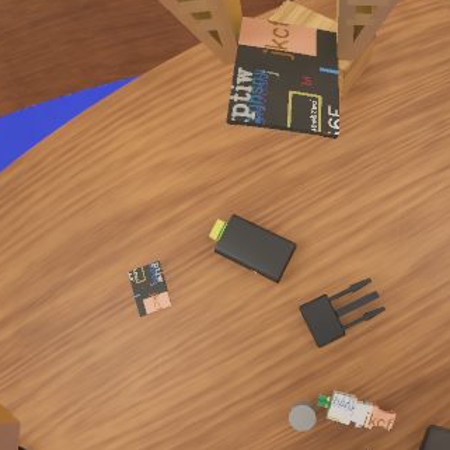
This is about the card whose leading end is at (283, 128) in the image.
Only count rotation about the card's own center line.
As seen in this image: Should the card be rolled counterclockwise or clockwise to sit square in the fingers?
Counterclockwise
